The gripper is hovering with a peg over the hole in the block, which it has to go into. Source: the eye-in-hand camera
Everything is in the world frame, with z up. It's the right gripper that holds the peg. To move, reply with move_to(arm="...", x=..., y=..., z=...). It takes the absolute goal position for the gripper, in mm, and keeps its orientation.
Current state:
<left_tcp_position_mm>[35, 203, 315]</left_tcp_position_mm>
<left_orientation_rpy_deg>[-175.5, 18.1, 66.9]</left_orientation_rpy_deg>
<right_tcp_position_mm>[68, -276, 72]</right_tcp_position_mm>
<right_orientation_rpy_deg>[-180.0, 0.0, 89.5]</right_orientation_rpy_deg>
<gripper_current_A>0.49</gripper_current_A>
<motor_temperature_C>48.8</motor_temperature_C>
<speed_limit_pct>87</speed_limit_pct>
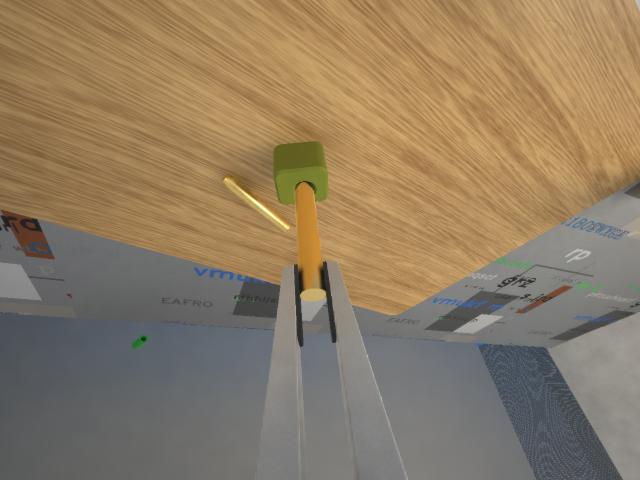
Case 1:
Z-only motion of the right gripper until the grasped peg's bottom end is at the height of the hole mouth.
move_to(arm="right", x=68, y=-276, z=49)
